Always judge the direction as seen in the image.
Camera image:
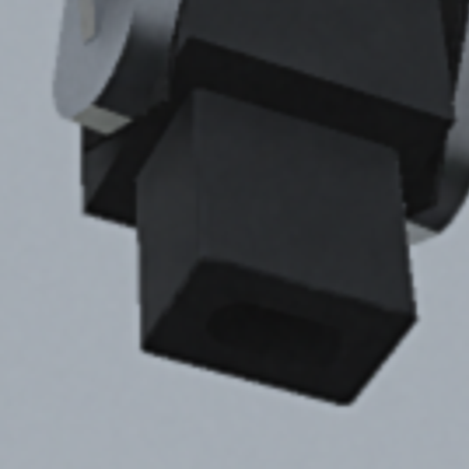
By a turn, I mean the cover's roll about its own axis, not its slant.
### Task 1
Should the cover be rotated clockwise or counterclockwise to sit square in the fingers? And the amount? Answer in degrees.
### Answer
6° clockwise

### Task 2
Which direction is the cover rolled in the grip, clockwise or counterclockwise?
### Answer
counterclockwise
